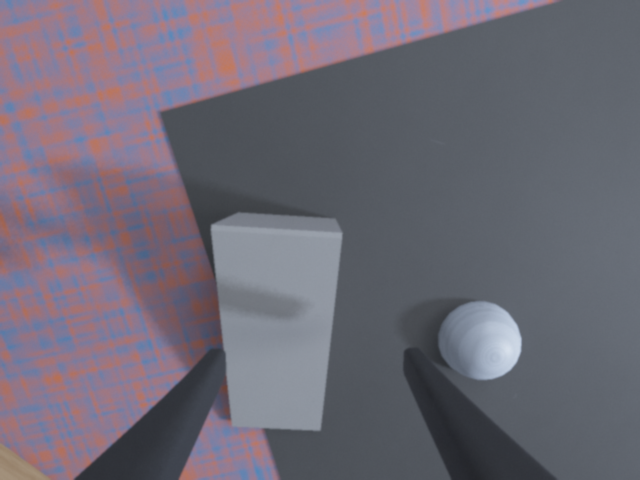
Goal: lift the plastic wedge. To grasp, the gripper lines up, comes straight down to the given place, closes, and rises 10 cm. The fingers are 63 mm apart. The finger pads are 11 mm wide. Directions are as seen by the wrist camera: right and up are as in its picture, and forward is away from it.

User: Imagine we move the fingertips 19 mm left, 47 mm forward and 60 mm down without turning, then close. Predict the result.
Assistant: The fingers miss it, and close on air.

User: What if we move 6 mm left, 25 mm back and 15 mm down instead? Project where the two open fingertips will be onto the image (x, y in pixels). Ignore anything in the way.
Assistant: (180, 445) and (402, 443)

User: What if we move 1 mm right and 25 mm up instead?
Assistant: (229, 291) and (406, 290)

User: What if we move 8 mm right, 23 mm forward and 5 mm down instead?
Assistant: (259, 355) and (409, 354)

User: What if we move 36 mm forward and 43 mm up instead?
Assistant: (247, 240) and (384, 240)

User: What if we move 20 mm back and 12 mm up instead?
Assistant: (208, 344) and (418, 343)

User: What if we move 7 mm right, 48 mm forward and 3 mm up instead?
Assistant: (267, 322) and (395, 321)

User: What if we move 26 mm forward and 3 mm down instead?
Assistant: (242, 346) and (388, 345)

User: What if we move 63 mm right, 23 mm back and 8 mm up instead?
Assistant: (422, 363) and (639, 362)
